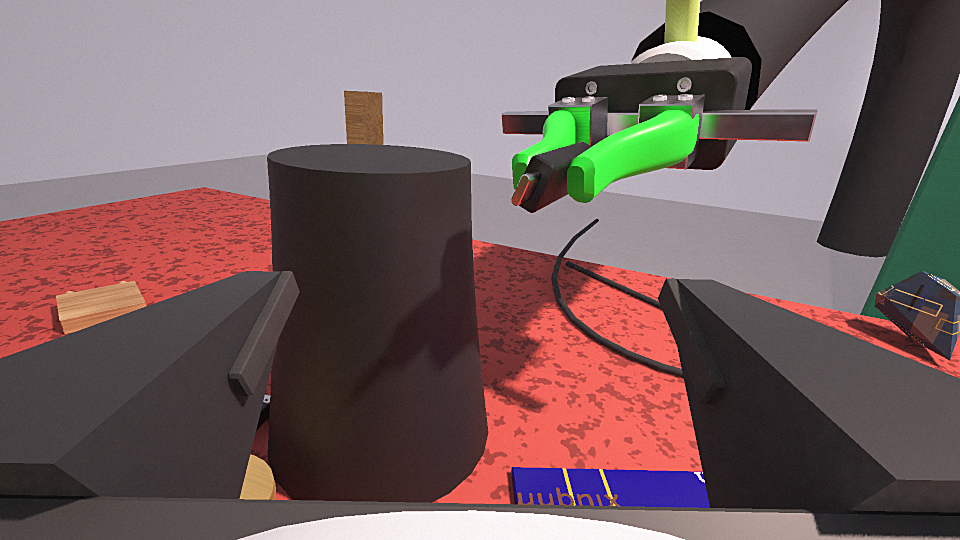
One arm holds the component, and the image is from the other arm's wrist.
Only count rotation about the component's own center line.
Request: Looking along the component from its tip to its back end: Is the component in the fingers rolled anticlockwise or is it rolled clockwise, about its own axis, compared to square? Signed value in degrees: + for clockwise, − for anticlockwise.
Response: +25

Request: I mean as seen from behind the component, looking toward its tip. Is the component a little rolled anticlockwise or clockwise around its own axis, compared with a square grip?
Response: Anticlockwise
